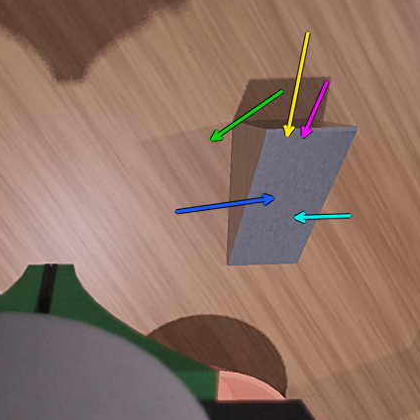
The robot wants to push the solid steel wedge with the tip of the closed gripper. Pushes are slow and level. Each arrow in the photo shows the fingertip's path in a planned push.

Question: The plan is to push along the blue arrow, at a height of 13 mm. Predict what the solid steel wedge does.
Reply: It slides, and turns counterclockwise by about 20° (seen from above).
